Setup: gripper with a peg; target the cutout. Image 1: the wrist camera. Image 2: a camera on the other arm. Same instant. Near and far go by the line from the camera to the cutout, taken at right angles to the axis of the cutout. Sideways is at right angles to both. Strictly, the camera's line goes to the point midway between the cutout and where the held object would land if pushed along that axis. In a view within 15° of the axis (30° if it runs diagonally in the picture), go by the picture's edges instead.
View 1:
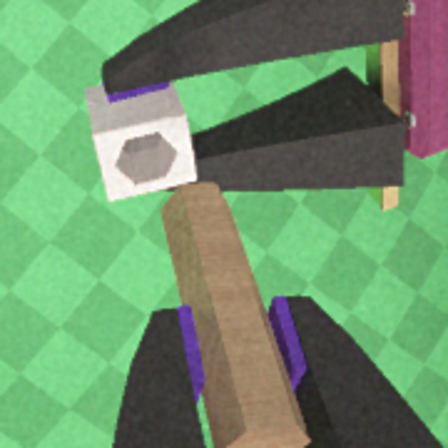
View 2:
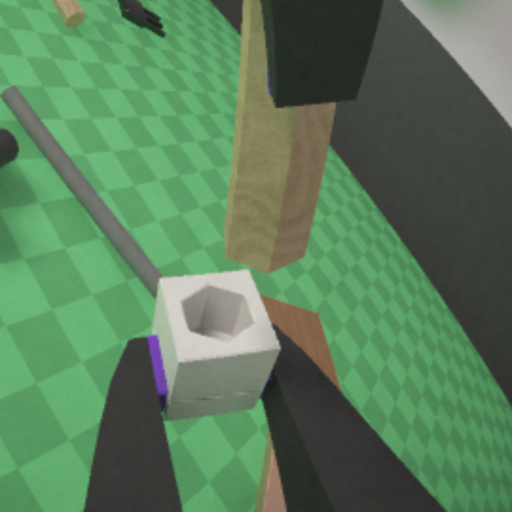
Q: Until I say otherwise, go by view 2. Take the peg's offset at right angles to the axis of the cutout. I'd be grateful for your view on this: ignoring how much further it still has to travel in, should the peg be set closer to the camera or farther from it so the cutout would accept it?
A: farther

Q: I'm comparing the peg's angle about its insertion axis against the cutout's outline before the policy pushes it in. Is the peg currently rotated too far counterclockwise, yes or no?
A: No.

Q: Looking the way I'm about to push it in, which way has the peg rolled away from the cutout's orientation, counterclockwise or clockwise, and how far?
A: Clockwise, 13°.

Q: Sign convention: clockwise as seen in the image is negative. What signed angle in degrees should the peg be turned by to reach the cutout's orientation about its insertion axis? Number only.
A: 13

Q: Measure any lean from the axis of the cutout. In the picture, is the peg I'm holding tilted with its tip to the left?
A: No

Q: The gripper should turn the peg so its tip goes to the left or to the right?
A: So the tip goes to the left.

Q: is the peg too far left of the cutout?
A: no

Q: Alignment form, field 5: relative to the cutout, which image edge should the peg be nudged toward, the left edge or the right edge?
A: Left edge

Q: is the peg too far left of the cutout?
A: no
